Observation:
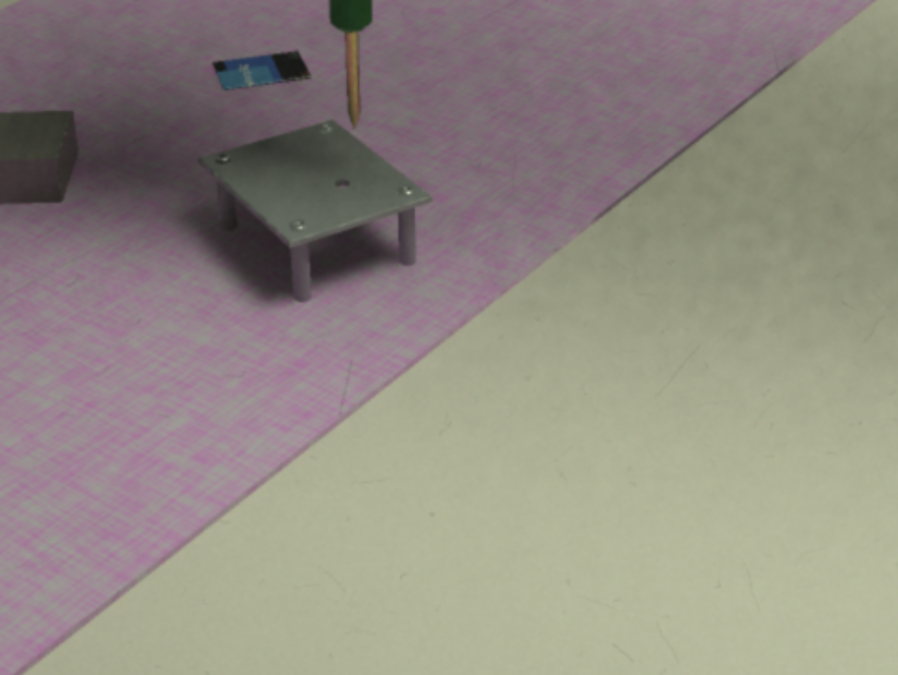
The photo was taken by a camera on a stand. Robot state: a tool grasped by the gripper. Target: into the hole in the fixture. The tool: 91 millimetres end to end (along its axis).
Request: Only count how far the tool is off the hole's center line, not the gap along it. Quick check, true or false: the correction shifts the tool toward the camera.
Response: True
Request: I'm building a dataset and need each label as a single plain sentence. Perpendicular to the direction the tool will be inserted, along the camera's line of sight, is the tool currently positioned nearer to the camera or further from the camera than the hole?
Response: It is positioned further from the camera.
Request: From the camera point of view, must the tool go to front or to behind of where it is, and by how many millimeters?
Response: To front, 5.3 mm
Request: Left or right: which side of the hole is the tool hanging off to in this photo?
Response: right
